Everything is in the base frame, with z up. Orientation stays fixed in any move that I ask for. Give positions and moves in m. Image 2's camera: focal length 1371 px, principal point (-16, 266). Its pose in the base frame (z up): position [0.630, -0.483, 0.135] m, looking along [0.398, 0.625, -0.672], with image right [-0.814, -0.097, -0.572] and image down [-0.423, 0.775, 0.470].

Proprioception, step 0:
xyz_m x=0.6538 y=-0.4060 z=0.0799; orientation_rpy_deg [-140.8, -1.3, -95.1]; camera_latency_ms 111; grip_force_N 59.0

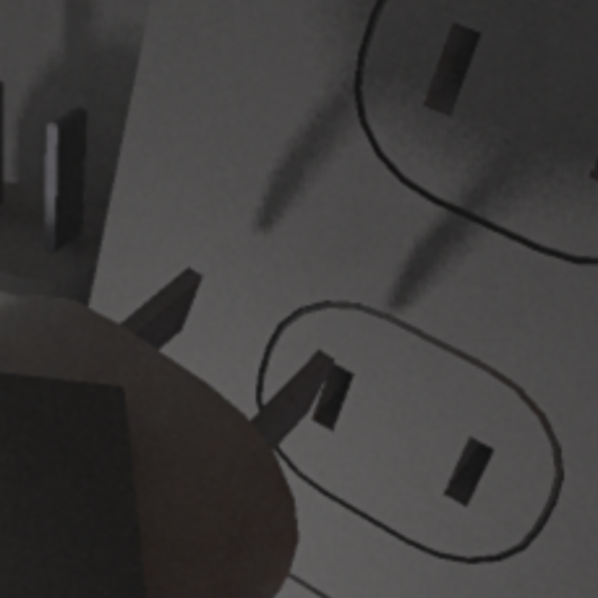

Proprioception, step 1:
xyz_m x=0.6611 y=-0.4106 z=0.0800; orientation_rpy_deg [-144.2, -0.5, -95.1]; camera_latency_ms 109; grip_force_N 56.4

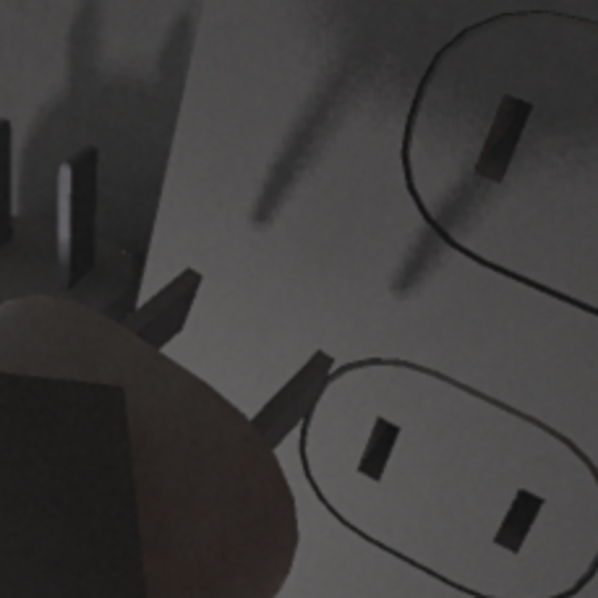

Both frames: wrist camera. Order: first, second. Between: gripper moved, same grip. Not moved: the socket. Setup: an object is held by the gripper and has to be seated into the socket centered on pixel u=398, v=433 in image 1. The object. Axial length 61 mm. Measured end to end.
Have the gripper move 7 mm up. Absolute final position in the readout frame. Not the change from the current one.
x=0.6611 y=-0.4106 z=0.0870
